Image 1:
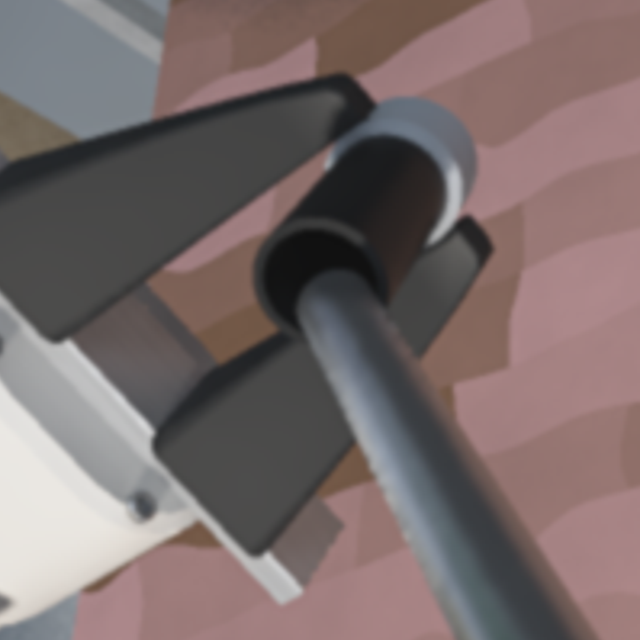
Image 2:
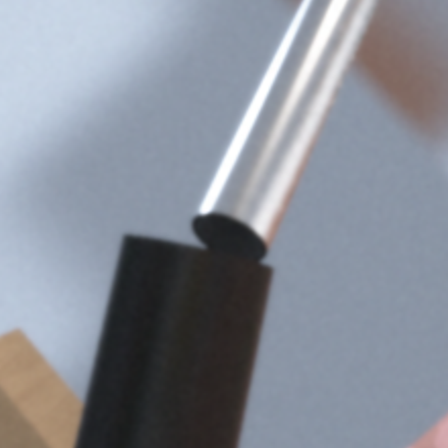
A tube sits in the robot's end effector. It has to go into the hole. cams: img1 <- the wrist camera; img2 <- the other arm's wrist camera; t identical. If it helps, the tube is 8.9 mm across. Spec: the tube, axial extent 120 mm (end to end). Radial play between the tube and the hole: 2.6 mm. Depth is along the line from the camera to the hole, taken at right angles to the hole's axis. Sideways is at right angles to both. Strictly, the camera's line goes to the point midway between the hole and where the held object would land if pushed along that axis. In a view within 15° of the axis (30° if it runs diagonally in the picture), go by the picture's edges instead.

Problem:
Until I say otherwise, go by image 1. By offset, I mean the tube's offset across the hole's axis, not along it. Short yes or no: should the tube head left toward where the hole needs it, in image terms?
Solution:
Yes

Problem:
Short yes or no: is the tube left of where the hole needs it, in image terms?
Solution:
No

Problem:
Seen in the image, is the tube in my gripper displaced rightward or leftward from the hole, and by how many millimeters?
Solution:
Rightward, 3 mm

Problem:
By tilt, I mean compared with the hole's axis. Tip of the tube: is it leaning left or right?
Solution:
Left.

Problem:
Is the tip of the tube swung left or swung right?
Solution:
It's swung left.

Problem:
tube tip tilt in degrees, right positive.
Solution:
-19.4

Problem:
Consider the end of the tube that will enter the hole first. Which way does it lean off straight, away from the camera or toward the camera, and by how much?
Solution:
Away from the camera, 20.6°

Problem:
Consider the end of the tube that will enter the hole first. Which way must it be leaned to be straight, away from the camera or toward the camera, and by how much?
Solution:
Toward the camera, 20.6°
